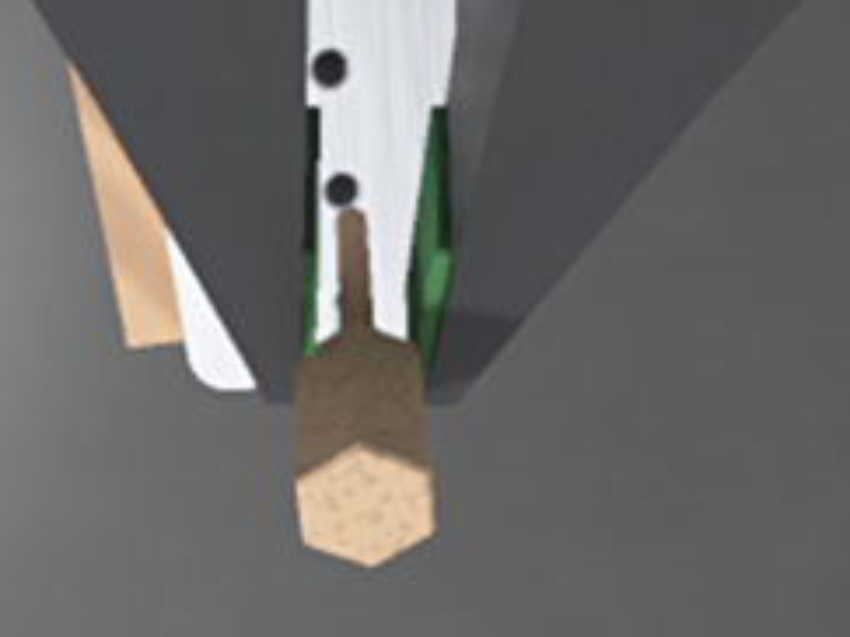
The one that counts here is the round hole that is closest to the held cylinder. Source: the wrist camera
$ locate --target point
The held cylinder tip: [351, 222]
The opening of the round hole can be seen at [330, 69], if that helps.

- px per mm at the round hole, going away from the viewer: 6.7
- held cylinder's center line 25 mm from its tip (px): [356, 325]
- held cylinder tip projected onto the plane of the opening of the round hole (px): [331, 72]
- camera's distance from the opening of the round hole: 25.1 cm
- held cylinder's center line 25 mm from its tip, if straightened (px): [363, 316]
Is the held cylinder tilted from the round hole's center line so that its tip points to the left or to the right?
right
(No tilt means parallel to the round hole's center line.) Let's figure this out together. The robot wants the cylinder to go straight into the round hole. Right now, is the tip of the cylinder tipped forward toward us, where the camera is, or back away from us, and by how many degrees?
Forward toward us, 2 degrees.
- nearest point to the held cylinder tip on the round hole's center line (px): [349, 218]
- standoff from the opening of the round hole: 53.2 mm
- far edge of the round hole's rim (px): [332, 87]
